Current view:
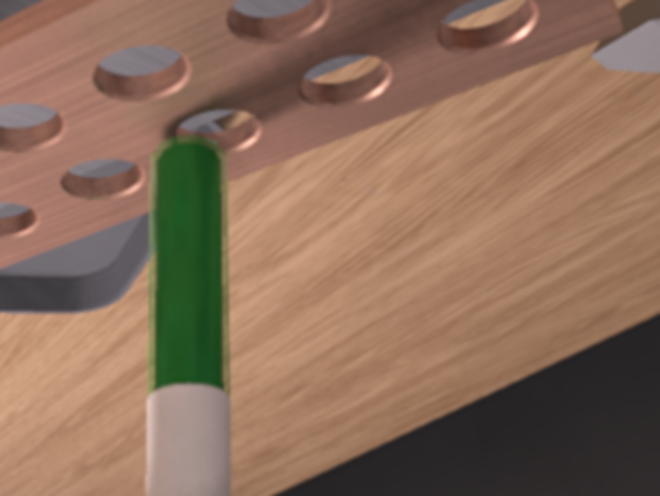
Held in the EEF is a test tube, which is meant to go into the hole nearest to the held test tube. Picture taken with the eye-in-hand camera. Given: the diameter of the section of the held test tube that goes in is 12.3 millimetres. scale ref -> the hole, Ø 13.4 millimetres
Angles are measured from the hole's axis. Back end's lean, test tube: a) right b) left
b
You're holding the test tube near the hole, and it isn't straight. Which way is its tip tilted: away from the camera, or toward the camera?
away
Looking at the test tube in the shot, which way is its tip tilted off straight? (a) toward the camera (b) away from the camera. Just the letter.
b
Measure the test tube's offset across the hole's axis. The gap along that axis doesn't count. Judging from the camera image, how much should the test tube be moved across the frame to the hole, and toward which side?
5 mm toward the right
